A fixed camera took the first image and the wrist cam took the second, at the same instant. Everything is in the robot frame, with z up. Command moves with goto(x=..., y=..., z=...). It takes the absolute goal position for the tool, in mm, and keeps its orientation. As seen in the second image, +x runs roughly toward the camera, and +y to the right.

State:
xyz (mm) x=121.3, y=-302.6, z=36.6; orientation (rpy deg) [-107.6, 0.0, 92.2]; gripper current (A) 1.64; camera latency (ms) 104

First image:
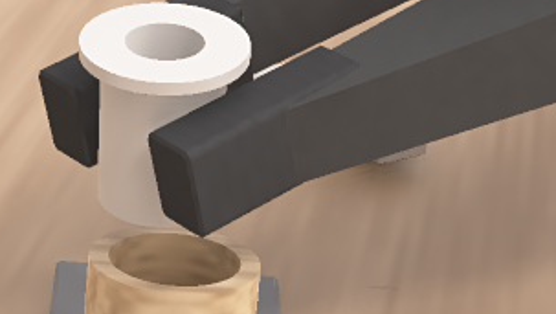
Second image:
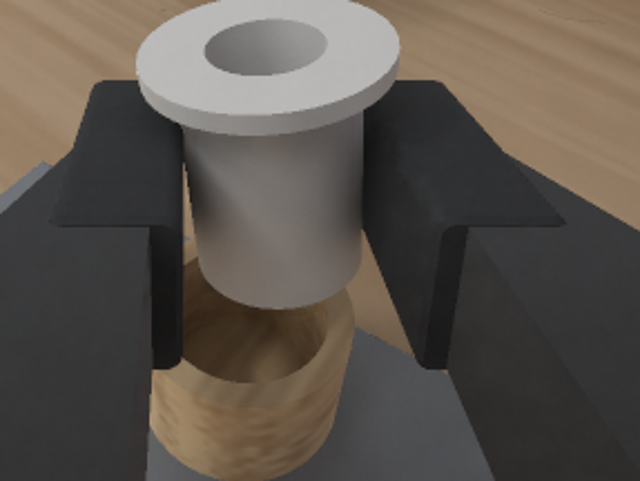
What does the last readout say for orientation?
[-107.6, 0.0, 92.2]
